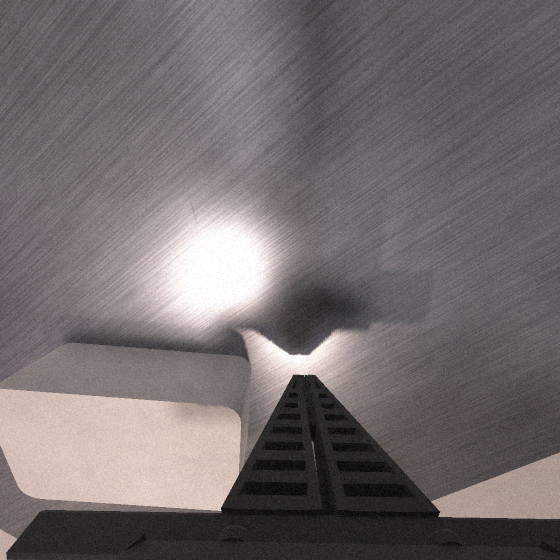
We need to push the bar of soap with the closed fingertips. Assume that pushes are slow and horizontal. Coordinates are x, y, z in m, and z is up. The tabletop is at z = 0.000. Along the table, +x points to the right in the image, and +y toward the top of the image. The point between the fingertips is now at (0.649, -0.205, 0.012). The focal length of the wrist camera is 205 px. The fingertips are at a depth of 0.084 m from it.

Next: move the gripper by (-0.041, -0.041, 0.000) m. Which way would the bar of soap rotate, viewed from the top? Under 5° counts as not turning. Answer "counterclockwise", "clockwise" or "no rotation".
clockwise

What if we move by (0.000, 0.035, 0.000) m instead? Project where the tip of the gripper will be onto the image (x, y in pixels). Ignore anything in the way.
(307, 303)
